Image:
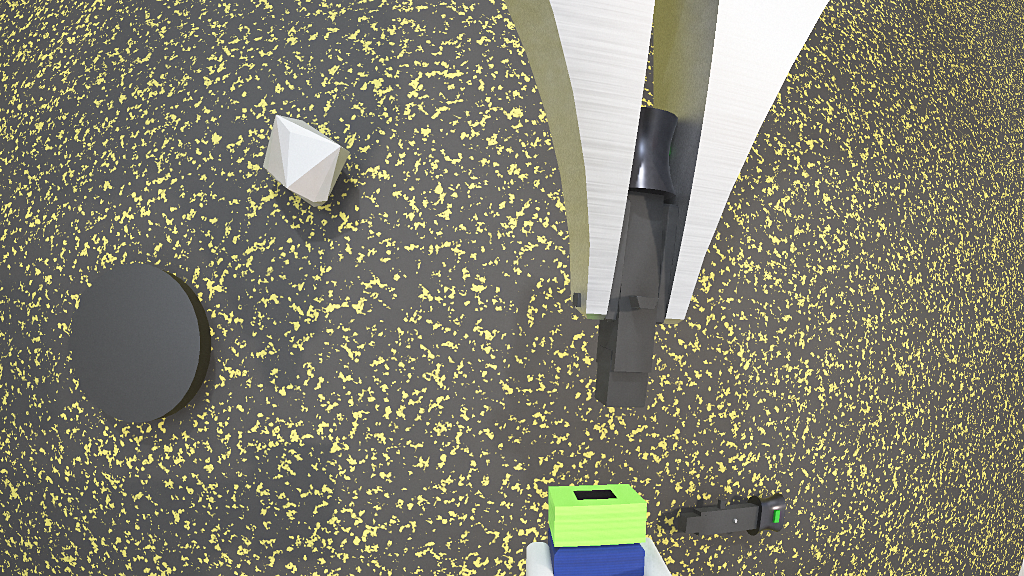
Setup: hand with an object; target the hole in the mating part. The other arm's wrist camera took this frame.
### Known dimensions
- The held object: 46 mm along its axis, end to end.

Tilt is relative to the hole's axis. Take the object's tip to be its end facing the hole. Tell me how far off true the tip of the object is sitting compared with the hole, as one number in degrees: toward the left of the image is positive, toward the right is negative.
6°

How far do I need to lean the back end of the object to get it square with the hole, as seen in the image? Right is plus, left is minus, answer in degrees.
-6°

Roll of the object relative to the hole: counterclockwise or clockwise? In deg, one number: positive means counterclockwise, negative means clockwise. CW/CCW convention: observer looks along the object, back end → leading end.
8

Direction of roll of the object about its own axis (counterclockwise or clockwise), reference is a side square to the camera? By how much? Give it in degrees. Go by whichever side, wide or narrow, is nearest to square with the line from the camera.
20° counterclockwise

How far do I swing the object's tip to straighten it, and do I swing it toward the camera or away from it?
8°, toward the camera

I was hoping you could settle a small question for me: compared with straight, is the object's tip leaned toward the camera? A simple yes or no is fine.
No

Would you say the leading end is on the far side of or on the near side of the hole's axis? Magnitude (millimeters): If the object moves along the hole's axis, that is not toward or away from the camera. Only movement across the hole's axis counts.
5.0 mm to the near side

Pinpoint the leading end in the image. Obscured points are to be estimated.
(618, 403)

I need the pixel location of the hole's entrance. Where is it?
(594, 494)

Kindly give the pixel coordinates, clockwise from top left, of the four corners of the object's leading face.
(594, 398), (630, 399), (644, 407), (606, 407)

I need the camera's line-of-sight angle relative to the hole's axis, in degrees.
76

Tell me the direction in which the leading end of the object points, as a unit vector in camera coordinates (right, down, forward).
[-0.08, 1.00, 0.01]

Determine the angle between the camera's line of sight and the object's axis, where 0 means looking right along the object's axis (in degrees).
78

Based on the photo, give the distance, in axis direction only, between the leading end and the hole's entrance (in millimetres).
16.6

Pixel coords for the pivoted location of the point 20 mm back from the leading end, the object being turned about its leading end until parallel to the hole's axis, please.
(617, 281)
